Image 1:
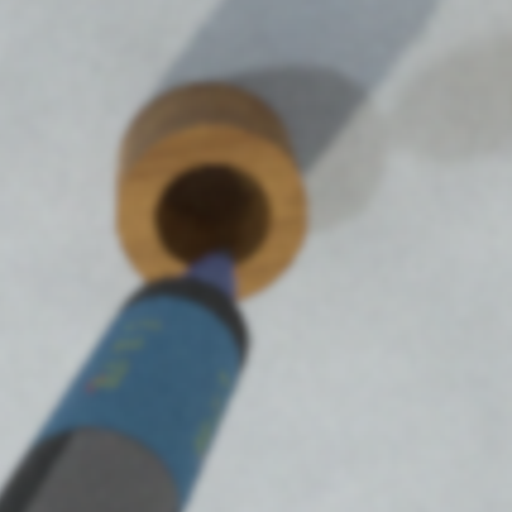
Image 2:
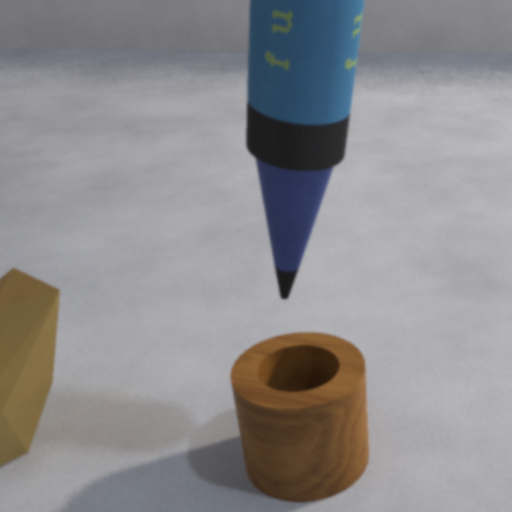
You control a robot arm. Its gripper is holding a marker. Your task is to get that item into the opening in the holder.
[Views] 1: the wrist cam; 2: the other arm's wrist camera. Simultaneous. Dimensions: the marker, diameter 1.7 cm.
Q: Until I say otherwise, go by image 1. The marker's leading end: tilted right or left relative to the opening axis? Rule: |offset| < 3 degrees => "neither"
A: Right
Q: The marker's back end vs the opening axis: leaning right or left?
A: Left
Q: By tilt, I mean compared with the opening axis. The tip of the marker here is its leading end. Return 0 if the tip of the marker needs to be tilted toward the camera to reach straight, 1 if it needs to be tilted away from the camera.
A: 0
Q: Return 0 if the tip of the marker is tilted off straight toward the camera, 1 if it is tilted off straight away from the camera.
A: 1
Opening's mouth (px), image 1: (213, 217)
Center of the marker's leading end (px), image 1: (226, 254)
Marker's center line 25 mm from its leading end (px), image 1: (193, 318)
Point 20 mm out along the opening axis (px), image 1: (219, 266)
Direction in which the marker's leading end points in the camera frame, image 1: [-0.01, -0.26, 0.97]
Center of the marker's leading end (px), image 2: (284, 296)
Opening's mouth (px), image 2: (298, 367)
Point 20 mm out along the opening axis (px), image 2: (289, 285)
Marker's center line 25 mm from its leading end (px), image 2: (293, 186)
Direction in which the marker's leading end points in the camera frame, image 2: [-0.16, 0.77, 0.62]
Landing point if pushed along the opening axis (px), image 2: (292, 367)
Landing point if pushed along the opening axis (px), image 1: (220, 212)
